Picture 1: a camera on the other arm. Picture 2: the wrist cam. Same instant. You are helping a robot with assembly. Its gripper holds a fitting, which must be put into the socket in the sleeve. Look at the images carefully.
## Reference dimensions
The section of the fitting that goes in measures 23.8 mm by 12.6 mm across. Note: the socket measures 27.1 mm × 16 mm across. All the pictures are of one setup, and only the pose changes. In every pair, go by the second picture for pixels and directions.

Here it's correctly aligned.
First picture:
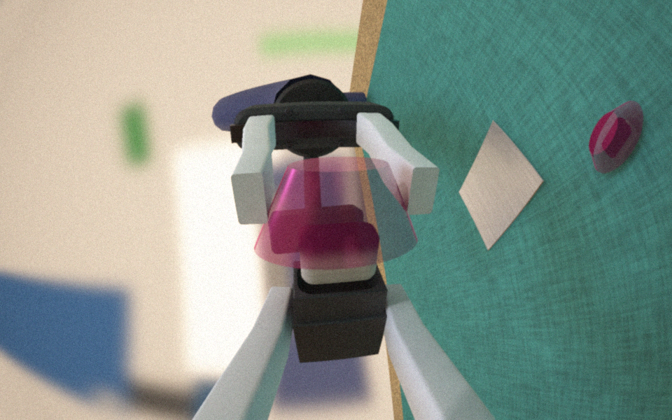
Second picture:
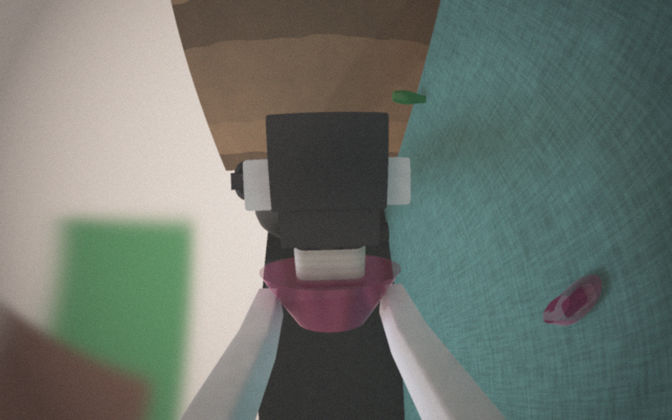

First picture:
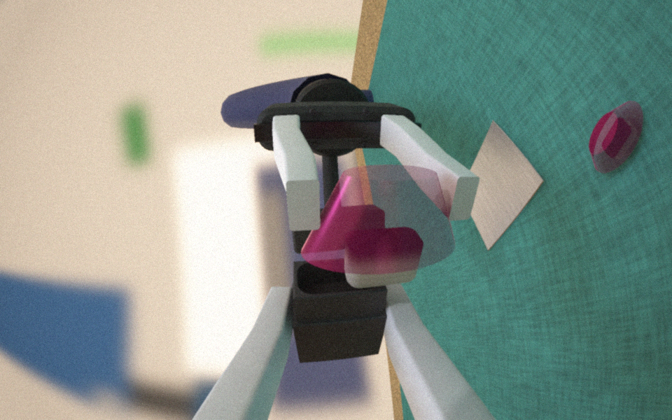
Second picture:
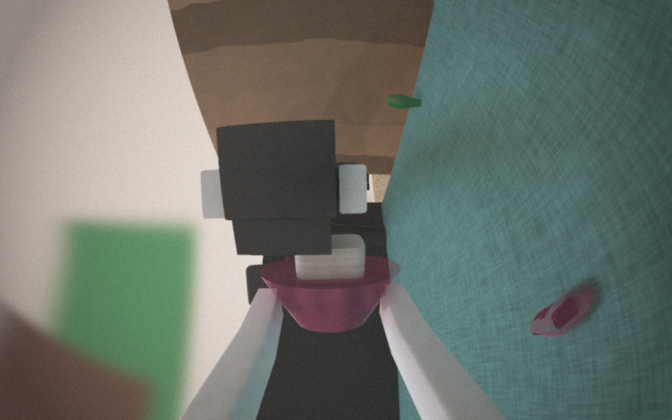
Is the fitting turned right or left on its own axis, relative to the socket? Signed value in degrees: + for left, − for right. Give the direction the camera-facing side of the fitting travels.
-1
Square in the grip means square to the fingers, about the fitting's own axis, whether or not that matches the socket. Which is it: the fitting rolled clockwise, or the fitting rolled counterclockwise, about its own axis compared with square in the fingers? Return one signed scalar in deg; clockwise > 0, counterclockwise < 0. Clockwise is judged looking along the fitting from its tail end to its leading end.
0
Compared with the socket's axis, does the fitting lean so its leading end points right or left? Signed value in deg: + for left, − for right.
0
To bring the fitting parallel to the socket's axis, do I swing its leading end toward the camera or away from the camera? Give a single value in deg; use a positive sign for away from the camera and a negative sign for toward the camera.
0
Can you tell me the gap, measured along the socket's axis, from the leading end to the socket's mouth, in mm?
0.2 mm

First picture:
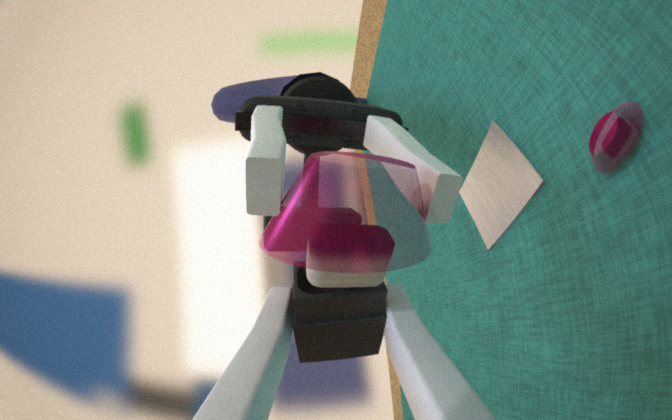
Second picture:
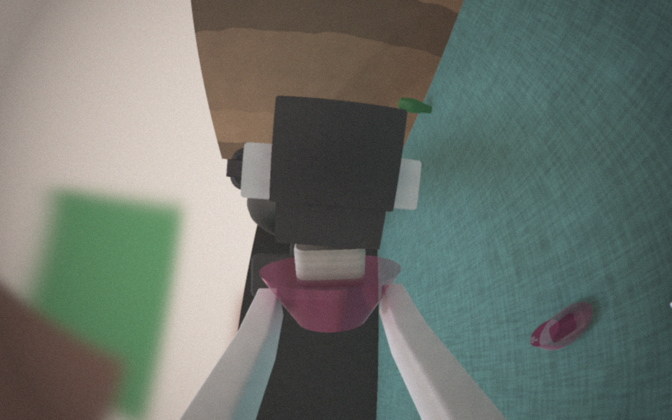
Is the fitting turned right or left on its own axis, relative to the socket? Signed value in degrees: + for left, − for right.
0
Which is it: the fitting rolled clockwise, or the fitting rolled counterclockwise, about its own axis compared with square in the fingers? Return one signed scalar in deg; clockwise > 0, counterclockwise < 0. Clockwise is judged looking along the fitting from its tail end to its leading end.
0
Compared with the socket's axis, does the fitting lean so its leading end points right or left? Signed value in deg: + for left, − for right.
7
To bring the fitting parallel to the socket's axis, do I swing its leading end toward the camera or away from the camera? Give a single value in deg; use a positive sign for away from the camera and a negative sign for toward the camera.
0
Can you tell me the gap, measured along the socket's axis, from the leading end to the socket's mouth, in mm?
5.0 mm

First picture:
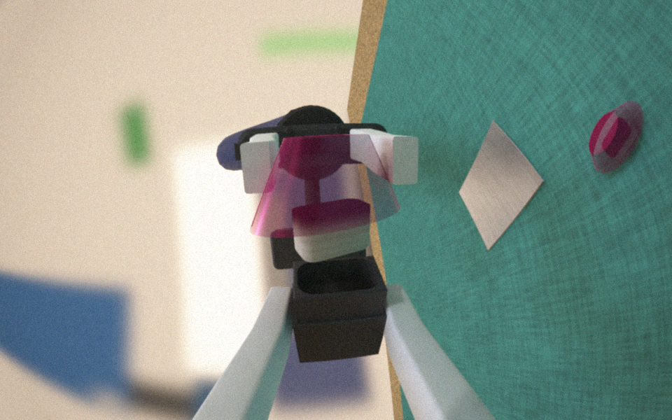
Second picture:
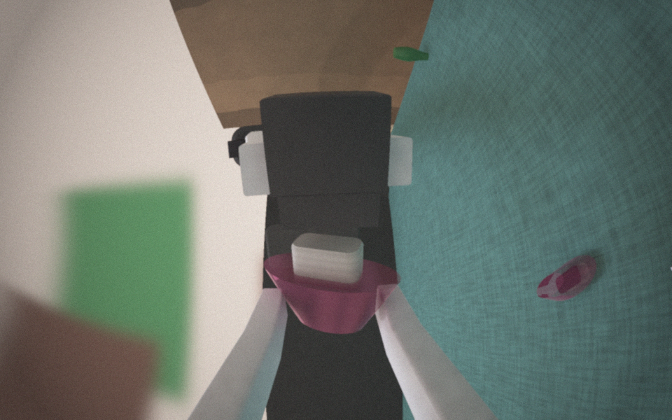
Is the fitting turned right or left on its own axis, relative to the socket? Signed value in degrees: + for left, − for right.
19
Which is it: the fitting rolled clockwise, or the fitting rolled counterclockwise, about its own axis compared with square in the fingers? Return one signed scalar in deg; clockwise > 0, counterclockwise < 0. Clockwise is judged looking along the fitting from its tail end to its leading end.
-19
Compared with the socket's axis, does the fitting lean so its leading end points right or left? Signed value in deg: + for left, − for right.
-1
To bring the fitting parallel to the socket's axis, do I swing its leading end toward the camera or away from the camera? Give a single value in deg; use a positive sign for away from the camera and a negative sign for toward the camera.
-11
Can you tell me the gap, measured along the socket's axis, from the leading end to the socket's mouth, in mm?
8.4 mm

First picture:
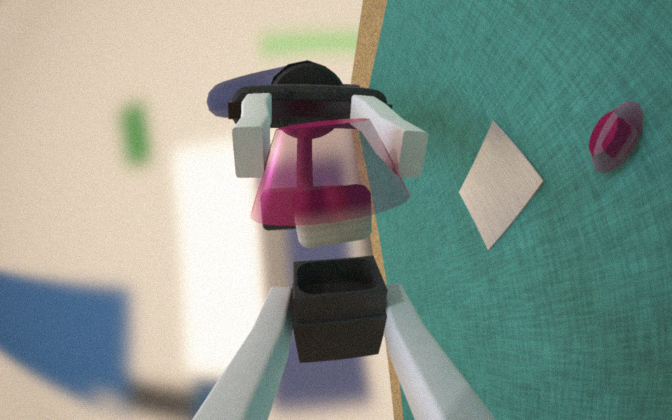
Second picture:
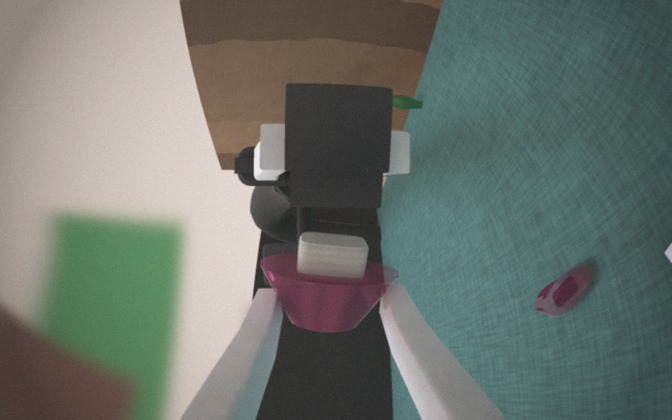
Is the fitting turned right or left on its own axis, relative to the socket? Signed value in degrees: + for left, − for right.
1
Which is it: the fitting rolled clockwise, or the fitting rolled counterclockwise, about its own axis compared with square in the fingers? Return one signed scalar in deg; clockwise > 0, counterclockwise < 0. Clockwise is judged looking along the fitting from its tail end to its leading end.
0
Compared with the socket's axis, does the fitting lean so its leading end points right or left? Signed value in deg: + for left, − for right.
-5
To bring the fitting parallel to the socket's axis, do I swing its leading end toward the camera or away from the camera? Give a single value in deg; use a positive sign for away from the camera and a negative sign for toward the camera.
-3
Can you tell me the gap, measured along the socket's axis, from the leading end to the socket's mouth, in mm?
12.0 mm

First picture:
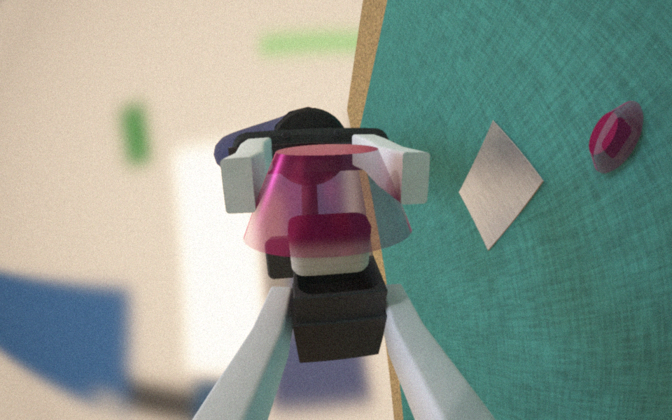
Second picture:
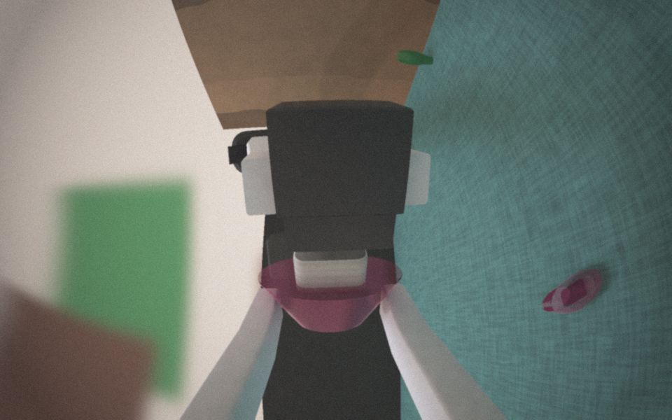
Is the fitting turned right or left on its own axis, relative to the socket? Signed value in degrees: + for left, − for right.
-1
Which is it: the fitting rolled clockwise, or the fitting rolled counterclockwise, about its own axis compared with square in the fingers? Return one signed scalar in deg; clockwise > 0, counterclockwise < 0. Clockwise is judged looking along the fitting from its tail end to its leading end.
1
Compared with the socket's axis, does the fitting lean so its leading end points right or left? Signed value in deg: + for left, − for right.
0
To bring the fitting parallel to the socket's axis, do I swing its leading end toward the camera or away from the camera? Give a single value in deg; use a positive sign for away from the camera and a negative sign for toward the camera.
-2
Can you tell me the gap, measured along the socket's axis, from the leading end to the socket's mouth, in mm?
6.1 mm
